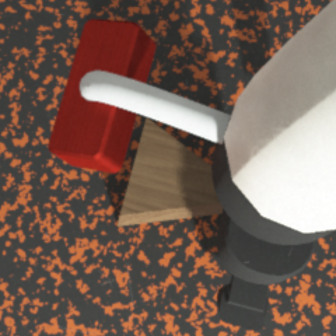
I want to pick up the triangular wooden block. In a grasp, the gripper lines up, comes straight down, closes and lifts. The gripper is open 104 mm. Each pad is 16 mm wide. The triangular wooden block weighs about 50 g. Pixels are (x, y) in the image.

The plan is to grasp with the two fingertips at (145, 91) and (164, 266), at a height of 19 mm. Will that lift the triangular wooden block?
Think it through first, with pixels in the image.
Way in: clear.
The fingers overlap it by 21 mm from their tips.
Width at the pads: 54 mm
Once gripped, the pads press on it head-on.
Weight: about 50 g
Center of mass: (170, 183), 13 mm horizontally from the middle of where it's gripped
The pads can hold that.
Answer: Yes.
